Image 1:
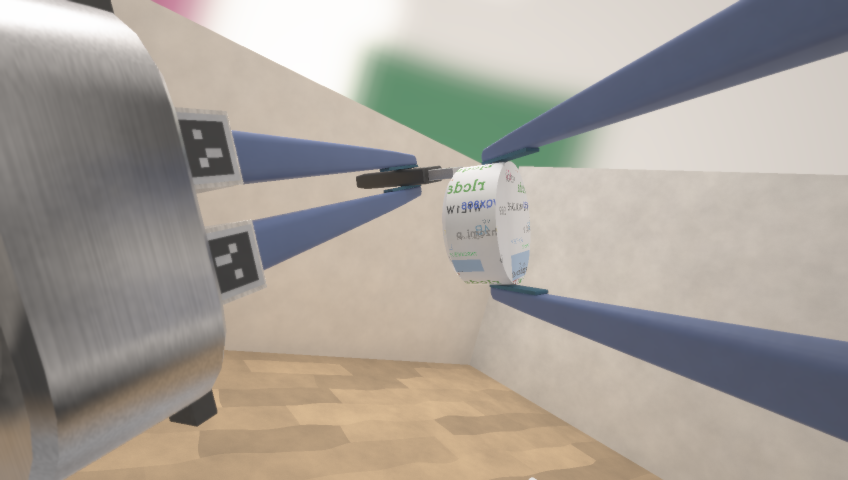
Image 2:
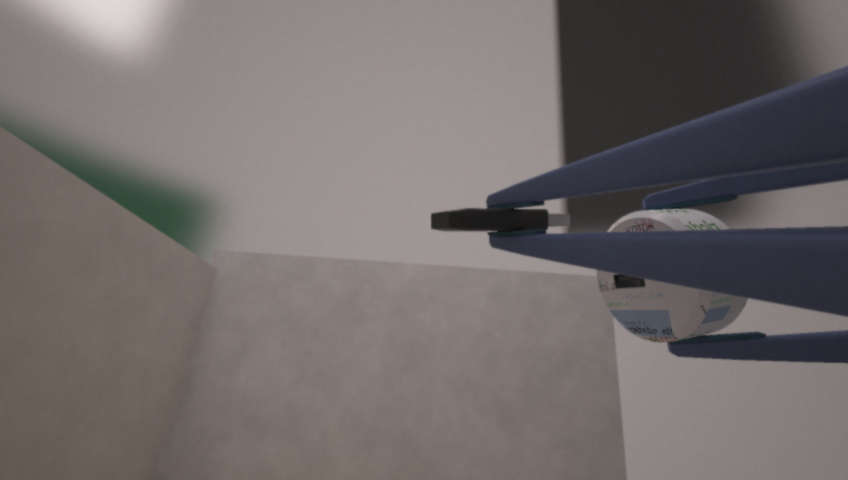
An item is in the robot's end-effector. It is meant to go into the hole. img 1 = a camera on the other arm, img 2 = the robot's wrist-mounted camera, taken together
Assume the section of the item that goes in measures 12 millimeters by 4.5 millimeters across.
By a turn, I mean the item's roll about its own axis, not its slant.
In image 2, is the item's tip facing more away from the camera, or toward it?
away
